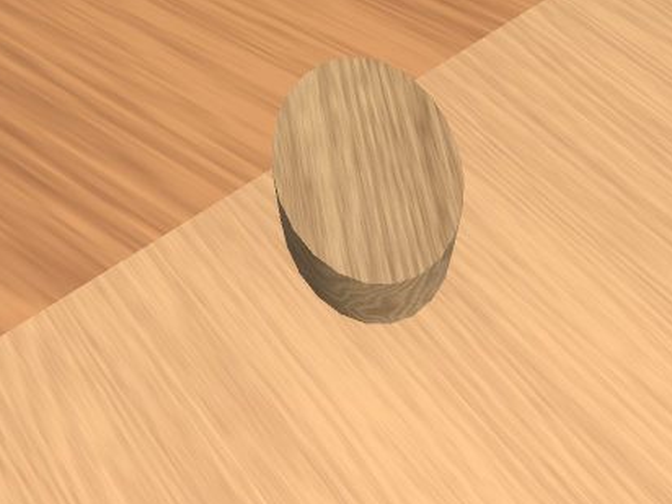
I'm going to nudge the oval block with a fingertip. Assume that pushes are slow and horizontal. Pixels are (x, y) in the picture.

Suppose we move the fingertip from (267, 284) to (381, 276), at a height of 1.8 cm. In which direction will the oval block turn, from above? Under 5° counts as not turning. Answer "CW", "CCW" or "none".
CCW
